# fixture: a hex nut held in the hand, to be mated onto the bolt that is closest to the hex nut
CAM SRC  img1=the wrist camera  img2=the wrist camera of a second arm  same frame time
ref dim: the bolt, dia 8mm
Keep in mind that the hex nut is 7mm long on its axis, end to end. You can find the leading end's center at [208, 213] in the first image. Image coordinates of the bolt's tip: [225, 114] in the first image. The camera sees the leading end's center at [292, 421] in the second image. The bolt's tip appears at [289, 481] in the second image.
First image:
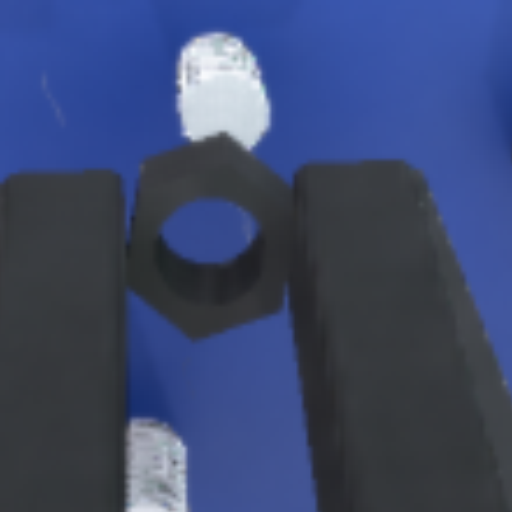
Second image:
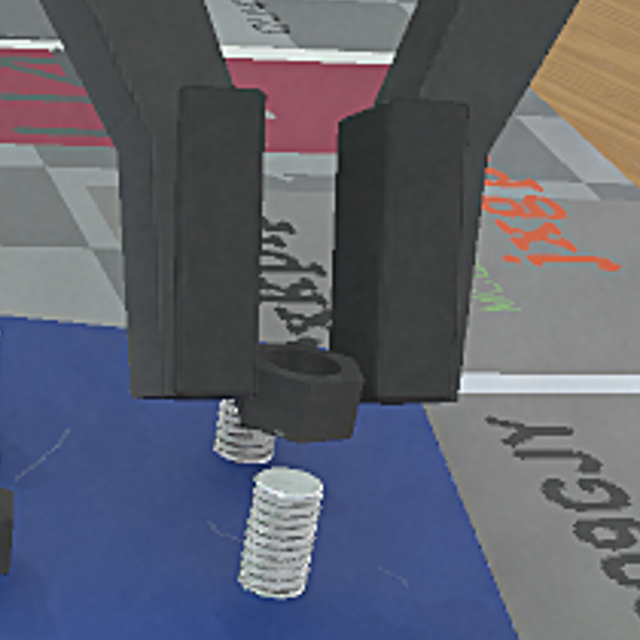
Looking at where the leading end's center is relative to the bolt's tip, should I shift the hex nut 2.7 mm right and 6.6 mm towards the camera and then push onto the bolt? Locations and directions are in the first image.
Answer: No. Tilt the hex nut's rear end 2.2° right, pivoting on its leading end. Then make that move, and slide it straight on.
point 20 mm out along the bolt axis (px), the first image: [243, 209]
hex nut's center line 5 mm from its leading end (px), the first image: [210, 241]
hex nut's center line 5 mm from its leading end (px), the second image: [300, 378]
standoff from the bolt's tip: 4.1 mm
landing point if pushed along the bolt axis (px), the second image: [286, 456]
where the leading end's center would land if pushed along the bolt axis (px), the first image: [206, 194]

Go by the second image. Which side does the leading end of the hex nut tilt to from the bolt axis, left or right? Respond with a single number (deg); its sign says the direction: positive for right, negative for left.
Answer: -1.1
